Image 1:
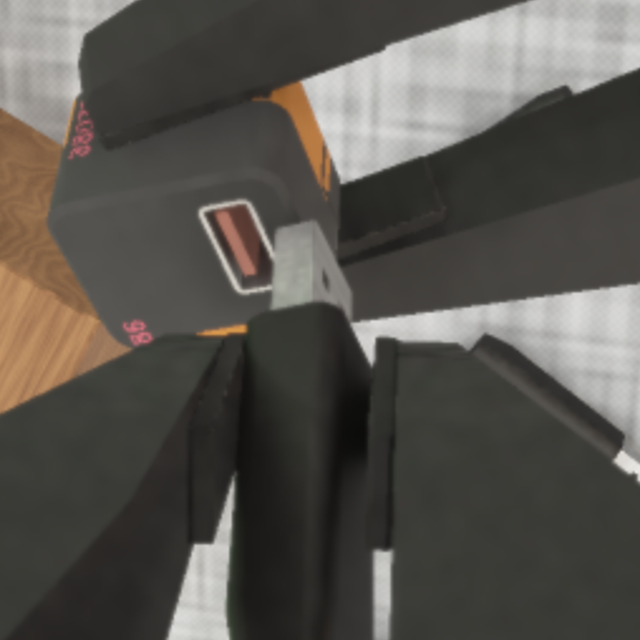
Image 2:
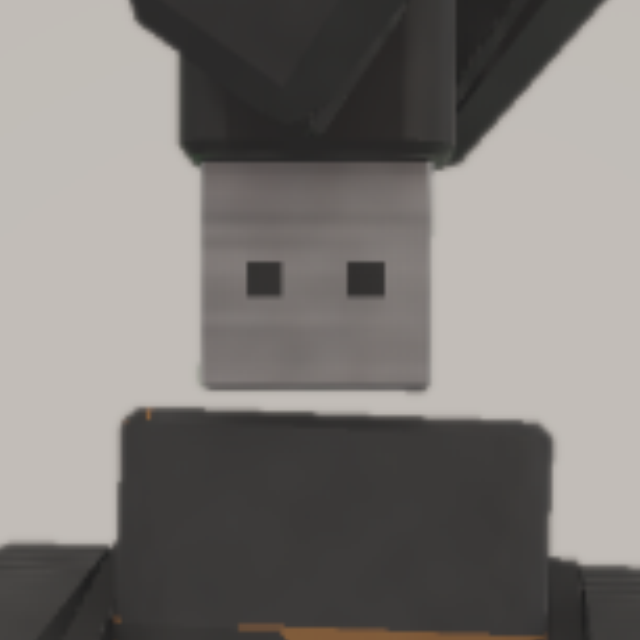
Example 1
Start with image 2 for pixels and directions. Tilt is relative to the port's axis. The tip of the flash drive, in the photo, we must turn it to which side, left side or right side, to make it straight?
left
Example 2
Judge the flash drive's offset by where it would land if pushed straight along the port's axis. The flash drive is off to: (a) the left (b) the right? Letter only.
a
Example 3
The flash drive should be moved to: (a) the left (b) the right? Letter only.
b
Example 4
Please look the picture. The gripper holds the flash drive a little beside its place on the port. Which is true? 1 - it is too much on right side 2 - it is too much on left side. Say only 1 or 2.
2
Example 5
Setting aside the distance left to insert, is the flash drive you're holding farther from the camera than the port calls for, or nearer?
Nearer
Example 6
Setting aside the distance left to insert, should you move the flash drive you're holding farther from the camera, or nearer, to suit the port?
Farther
